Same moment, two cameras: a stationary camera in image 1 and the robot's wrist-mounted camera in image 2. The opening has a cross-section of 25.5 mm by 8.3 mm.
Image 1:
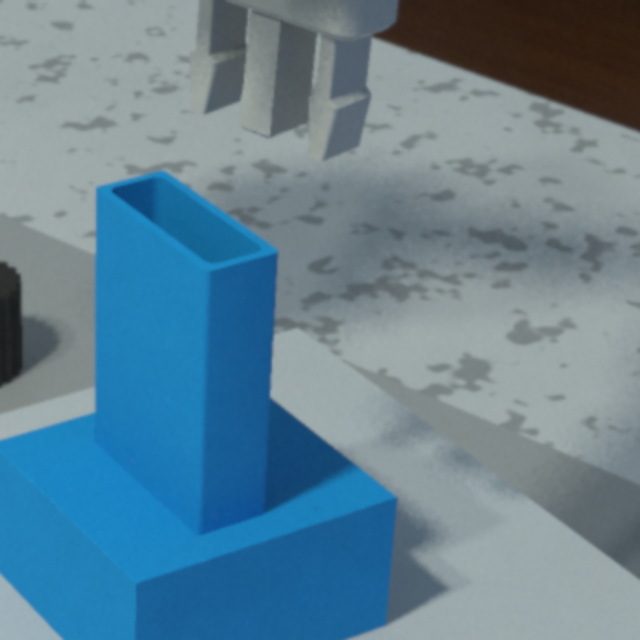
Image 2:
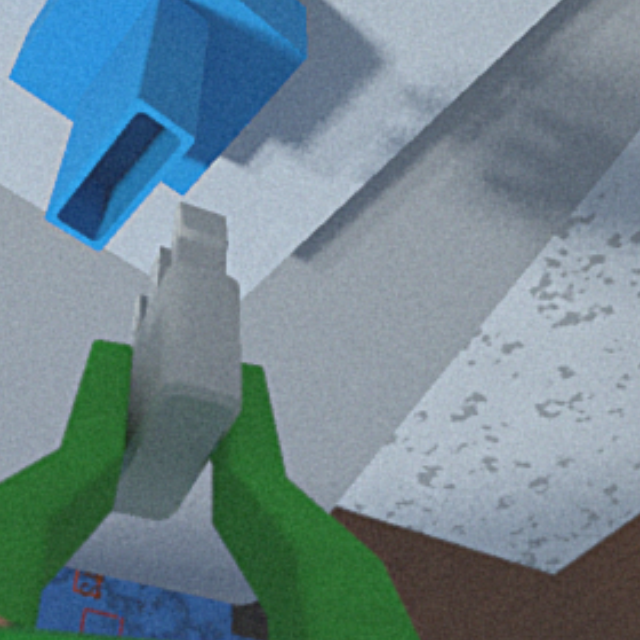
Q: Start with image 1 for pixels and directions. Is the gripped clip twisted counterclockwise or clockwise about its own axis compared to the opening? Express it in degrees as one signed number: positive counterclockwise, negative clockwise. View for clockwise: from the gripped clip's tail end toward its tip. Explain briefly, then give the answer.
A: Across its tip, its midline runs from (208, 102) to (341, 153)
Matched to the opening, that would run from (226, 97) to (323, 158)
So it's rolled about 16° counterclockwise
Answer: 16
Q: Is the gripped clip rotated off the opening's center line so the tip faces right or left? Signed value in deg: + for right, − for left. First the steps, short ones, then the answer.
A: Tip at (273, 127)
10 mm back along its center line: (280, 53)
If it were straight, that would be at (277, 54)
The difference has a component of 3.4 px right
At about 7.9 px/mm, that's 3.4 / 7.9 = 0.4 mm
Its tail end leans asin(0.4 / 10) = 2° that way, so its tip points left
Answer: -2
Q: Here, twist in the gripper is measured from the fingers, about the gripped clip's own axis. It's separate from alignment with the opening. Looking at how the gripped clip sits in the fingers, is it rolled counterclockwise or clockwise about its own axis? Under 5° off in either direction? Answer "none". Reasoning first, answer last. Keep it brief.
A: Across its tip, its midline runs from (208, 102) to (341, 153)
Square in the fingers, that would run from (200, 106) to (349, 149)
So it's rolled about 9° clockwise
Answer: Clockwise
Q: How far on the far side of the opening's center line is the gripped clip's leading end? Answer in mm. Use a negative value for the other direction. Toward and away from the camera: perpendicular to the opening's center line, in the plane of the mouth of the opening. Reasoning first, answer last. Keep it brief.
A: Image 1: tip at (273, 127), opening at (184, 218)
Image 2: tip at (178, 262), opening at (116, 180)
Let g be the gap along the axis, d the offset away from image 1's camera, and s the offset to the right in image 1
s ≈ 11.1 mm
In image 1 it looks 11.9 mm out along the axis: 0.9 g + 0.44 d - 0.01 s = 11.9
In image 2 it looks 12.2 mm across the axis (right is positive): 0.83 d + 0.56 s = 12.2
Solving: g = 9.8 mm, d = 7.2 mm
Answer: 7.2
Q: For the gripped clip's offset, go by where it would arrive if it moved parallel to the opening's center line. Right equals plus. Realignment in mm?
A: -11.1 mm
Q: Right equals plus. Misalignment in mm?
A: 11.1 mm
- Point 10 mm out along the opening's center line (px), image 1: (186, 147)
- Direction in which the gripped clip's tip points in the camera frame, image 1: [-0.02, 0.84, 0.54]
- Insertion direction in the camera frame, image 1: [0.02, 0.83, 0.55]
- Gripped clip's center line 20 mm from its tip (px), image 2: (173, 353)
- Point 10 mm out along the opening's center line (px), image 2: (108, 217)
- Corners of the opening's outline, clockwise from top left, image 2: (139, 108), (184, 140), (96, 243), (54, 217)
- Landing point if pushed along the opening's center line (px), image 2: (183, 225)
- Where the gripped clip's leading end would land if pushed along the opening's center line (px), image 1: (270, 196)
